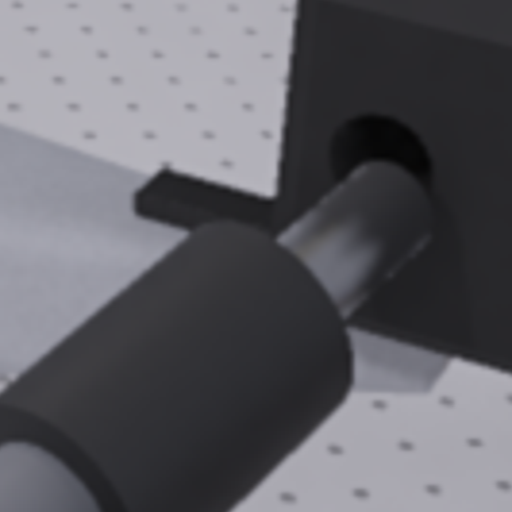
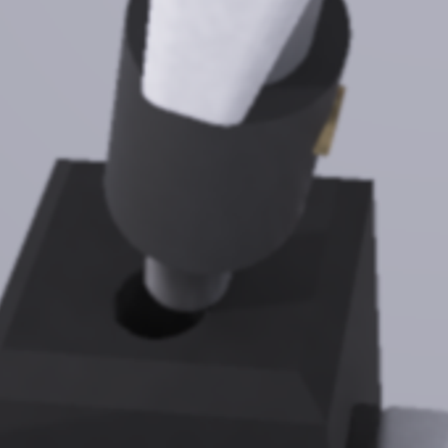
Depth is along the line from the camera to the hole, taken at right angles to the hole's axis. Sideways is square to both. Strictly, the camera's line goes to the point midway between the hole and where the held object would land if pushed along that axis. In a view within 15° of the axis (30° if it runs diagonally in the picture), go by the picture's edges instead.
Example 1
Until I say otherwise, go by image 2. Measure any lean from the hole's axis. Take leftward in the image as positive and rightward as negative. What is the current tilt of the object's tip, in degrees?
8°

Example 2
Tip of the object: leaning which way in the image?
Left

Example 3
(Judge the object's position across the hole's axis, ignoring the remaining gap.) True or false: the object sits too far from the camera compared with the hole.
True

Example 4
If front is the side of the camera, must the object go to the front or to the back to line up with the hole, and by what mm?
To the front, 1.0 mm.

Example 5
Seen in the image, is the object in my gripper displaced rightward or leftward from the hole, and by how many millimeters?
Rightward, 1.9 mm

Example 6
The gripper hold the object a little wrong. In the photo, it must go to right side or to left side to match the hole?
Left side

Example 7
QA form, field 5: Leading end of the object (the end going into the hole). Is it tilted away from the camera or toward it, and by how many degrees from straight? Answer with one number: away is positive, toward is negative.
18°

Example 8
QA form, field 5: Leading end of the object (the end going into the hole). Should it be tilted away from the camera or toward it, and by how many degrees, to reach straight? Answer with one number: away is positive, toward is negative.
-18°

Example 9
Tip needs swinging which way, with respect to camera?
Toward the camera.
